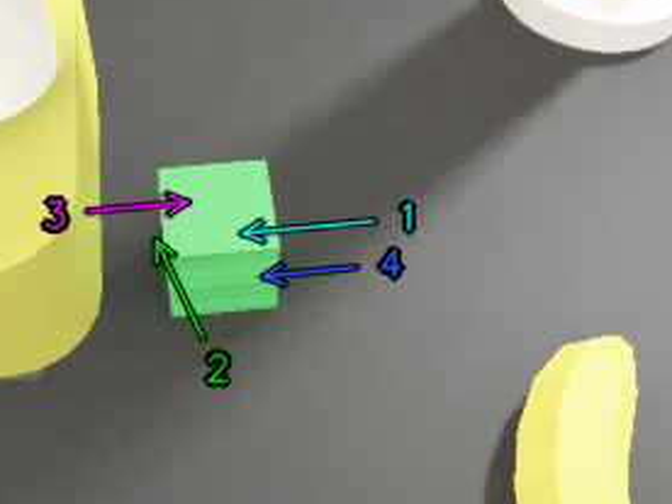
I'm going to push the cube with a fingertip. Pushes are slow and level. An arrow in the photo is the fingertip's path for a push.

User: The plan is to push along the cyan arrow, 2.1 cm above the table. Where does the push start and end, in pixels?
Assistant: From (374, 221) to (243, 233)

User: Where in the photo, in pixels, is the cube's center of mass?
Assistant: (218, 239)

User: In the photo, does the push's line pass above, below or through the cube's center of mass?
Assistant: Through it

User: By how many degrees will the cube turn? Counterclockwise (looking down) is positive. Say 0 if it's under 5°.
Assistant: 0
